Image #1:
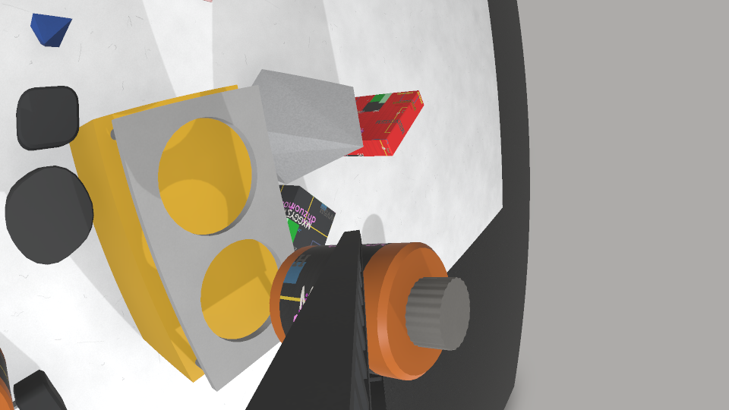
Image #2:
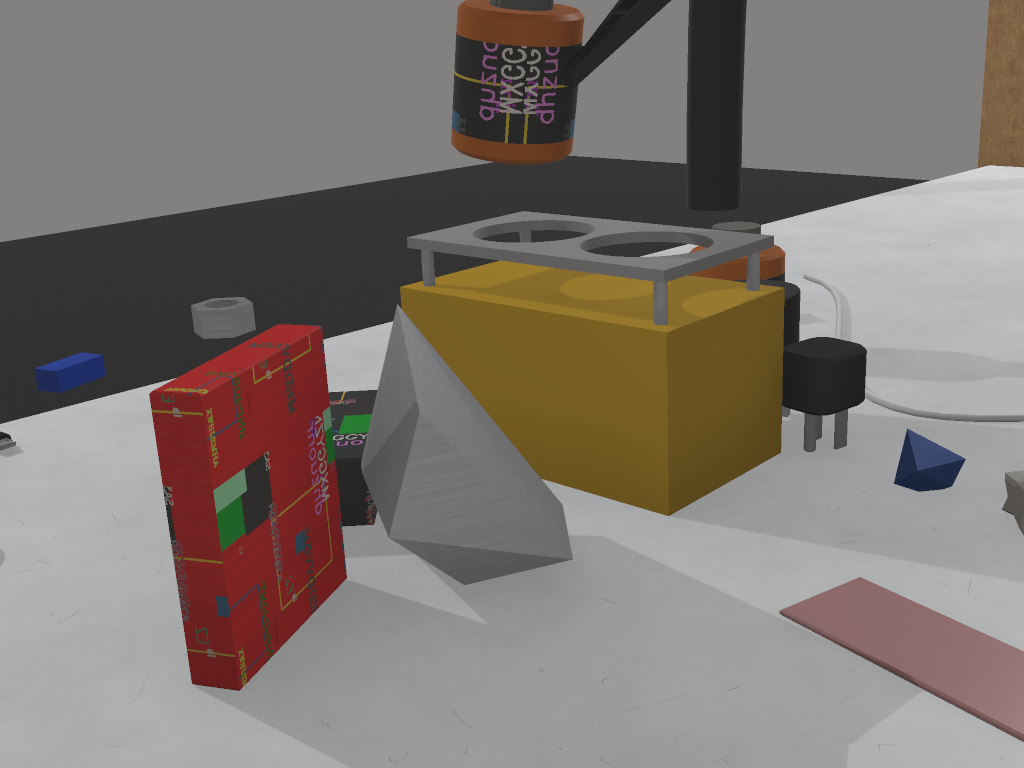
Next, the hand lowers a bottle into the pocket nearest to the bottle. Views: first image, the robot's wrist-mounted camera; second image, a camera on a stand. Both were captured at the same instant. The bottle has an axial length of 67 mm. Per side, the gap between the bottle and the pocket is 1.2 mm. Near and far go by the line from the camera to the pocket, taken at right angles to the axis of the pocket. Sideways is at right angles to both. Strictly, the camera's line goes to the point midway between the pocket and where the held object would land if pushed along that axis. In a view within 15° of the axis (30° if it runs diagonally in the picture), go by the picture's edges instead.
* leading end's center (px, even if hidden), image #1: (311, 301)
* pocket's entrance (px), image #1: (246, 291)
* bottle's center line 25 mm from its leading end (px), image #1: (356, 306)
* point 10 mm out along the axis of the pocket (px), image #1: (259, 296)
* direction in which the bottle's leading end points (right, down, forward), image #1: [-0.78, 0.09, 0.61]
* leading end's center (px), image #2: (511, 150)
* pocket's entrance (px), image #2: (533, 230)
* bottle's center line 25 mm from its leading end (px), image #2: (515, 86)
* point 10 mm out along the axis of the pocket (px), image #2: (532, 206)
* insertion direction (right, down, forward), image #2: [0.05, 0.95, 0.30]
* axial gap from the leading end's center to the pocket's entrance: 33.6 mm
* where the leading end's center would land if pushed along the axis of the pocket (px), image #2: (515, 234)
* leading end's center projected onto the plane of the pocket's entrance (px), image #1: (261, 284)
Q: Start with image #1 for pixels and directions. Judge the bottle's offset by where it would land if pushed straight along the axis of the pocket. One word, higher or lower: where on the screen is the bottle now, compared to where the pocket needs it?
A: higher
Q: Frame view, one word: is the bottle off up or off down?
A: up
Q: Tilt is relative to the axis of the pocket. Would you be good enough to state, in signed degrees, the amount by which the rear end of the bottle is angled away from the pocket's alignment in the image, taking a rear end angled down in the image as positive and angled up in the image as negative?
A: -7°
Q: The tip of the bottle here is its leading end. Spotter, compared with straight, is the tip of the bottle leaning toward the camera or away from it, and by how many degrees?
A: Away from the camera, 6°
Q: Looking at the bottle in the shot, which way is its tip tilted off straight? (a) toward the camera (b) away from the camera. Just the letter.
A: b
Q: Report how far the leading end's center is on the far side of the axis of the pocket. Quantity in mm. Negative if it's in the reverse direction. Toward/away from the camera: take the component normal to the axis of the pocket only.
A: 7.7
